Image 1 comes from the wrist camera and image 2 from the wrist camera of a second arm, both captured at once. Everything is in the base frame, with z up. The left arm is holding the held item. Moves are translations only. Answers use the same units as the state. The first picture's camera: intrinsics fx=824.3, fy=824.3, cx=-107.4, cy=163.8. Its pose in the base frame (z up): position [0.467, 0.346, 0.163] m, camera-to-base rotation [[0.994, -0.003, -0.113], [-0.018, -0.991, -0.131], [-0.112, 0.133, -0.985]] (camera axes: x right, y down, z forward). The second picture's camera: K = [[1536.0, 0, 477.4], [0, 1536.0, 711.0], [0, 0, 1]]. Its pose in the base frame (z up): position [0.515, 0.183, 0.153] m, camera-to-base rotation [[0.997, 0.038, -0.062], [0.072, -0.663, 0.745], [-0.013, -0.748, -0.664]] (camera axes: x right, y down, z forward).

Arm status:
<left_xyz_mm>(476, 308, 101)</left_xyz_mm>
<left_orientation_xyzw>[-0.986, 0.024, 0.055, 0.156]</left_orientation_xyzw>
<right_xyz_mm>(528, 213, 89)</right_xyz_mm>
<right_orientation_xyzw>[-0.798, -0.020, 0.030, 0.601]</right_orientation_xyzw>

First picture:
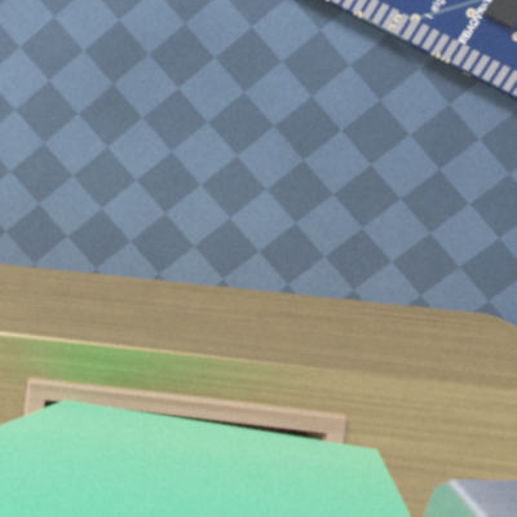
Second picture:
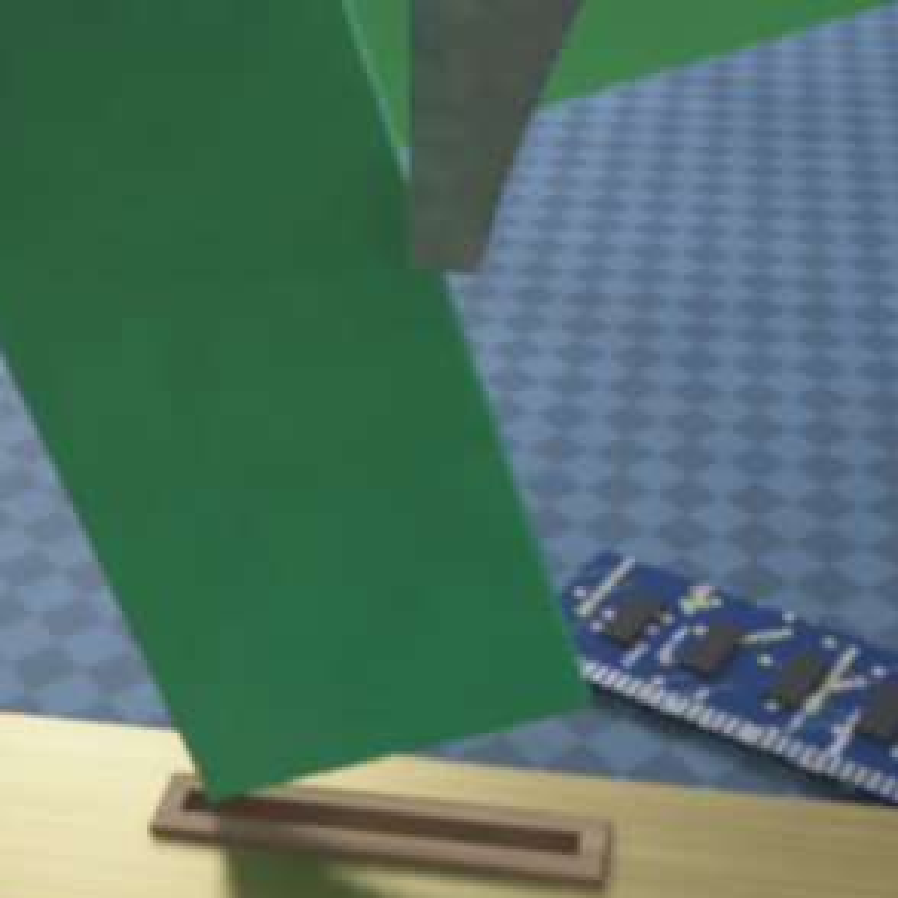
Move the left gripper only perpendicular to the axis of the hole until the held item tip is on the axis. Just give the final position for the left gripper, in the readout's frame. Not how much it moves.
(474, 305, 101)
